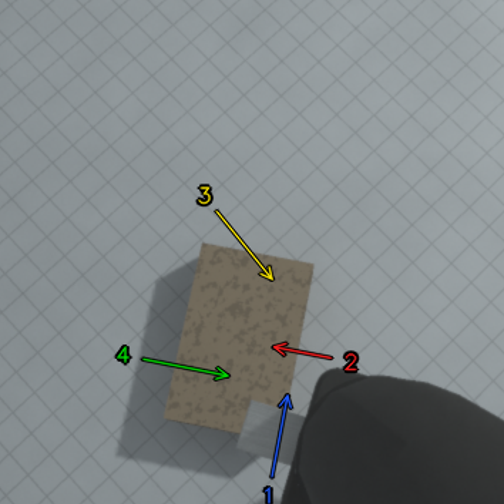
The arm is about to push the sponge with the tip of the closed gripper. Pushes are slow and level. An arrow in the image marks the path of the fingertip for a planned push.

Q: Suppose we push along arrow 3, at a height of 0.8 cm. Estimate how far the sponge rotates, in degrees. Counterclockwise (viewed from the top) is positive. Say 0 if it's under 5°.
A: -12
